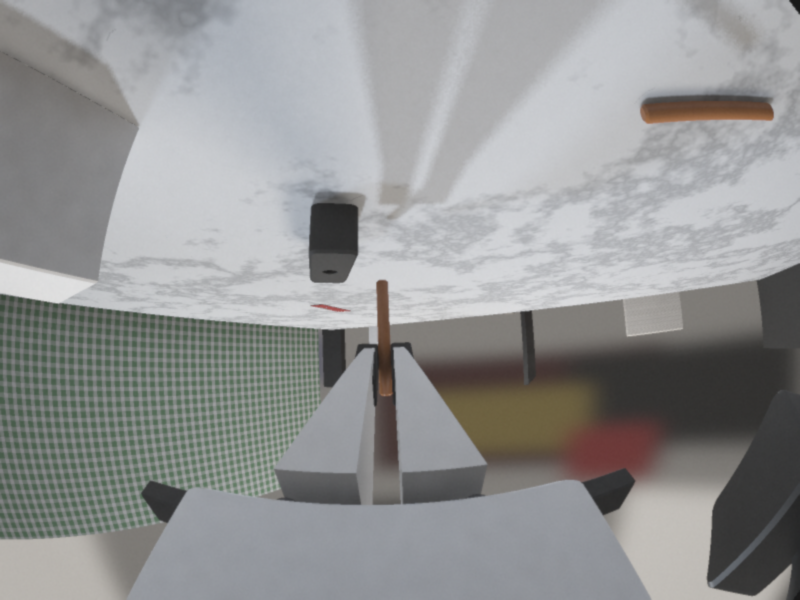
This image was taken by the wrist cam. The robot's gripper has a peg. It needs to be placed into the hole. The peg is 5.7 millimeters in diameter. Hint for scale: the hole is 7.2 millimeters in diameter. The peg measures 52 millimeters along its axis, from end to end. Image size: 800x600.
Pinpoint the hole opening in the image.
(329, 272)

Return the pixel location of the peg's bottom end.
(382, 280)

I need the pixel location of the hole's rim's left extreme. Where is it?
(322, 272)

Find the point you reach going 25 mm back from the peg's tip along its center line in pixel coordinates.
(383, 334)

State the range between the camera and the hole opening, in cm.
14.8 cm

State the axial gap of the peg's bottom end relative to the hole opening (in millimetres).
5.1

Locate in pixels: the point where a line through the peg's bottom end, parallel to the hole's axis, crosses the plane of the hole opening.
(381, 269)

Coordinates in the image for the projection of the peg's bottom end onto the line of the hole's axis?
(329, 282)

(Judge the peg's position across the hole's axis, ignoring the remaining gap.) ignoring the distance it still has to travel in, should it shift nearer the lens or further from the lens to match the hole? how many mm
further from the lens, 3.2 mm

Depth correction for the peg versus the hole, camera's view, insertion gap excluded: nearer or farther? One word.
farther
